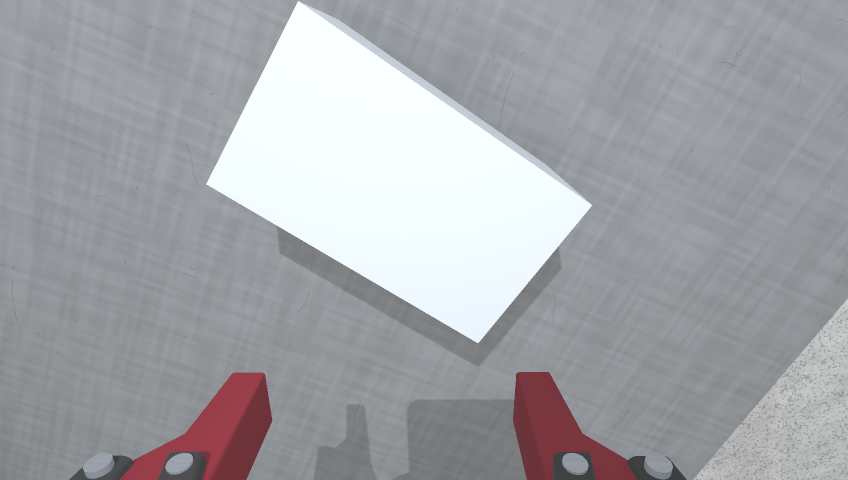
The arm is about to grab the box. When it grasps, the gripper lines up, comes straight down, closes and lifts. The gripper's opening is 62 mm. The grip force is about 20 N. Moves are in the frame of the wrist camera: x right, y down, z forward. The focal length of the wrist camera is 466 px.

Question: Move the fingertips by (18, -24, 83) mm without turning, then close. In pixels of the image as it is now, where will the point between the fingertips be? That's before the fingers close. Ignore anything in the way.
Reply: (446, 276)

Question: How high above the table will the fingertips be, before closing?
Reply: 27 mm

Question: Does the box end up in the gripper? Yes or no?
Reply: No

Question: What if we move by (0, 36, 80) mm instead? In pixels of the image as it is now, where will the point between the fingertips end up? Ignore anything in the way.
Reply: (404, 418)

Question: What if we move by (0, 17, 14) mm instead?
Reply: (394, 441)

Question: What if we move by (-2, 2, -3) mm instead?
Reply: (380, 412)

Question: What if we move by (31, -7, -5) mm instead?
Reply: (516, 375)

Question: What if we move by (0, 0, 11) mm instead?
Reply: (393, 384)

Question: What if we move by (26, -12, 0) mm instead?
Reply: (493, 351)
